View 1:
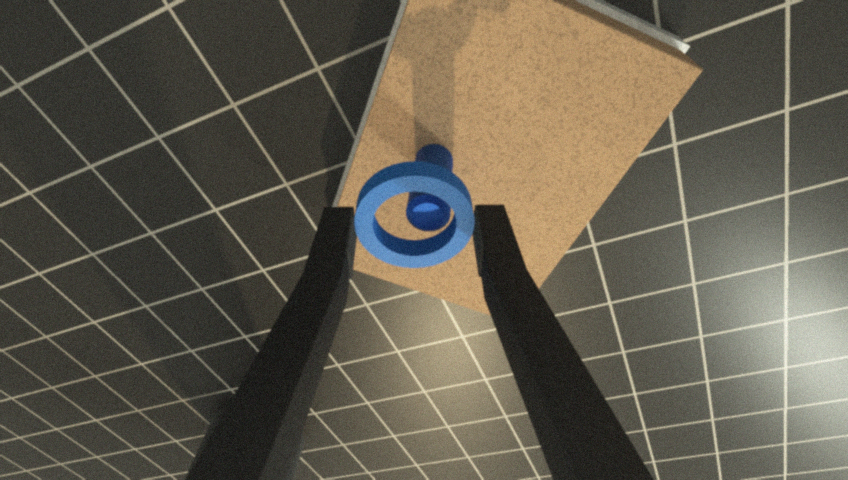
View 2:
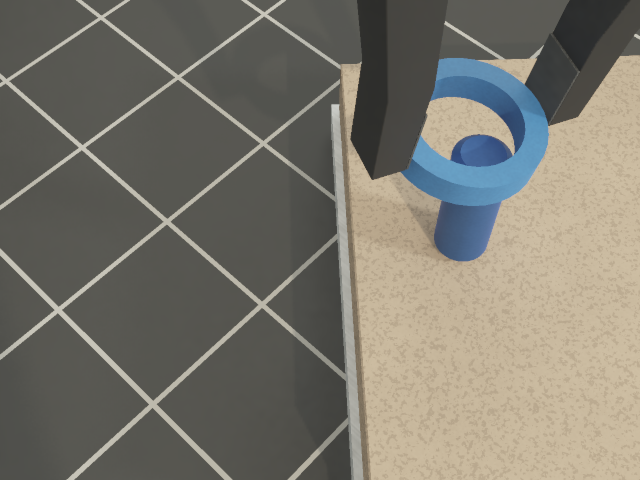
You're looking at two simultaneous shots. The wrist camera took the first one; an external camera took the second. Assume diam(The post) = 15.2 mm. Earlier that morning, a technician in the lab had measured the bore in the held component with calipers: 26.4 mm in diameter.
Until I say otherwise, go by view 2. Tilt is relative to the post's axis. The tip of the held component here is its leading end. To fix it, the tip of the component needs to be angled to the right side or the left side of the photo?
It needs to be angled to the right side.
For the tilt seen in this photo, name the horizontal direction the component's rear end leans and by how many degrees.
Right, 6.9°
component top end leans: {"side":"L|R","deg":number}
{"side":"R","deg":6.9}
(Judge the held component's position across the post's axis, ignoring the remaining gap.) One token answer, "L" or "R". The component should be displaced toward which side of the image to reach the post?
R
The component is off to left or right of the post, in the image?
Left
